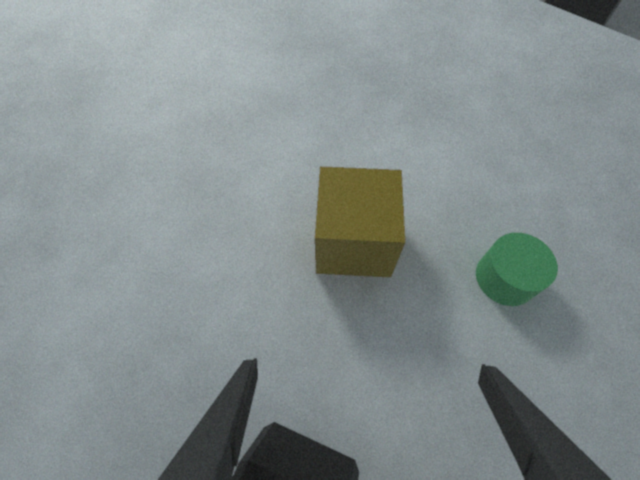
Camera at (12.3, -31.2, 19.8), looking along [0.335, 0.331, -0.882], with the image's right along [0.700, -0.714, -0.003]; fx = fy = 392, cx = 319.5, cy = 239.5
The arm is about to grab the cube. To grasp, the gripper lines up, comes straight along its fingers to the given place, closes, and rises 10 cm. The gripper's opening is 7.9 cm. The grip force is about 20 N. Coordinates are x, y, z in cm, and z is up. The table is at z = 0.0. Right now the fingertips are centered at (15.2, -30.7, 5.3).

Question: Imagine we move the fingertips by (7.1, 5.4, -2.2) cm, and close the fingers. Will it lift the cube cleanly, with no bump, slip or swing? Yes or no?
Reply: Yes

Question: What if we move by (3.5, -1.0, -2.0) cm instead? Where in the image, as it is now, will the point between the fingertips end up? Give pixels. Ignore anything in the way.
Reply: (435, 335)

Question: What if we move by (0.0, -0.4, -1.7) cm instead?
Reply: (371, 386)

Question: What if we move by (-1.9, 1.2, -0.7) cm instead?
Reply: (308, 388)
